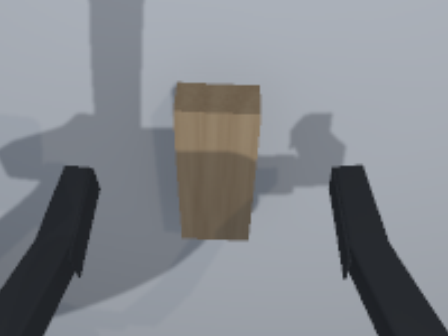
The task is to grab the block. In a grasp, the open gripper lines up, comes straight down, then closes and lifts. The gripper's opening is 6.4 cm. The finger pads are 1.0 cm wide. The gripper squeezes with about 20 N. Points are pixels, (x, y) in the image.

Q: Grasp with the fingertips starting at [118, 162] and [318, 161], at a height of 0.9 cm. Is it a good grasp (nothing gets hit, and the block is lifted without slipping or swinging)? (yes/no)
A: yes
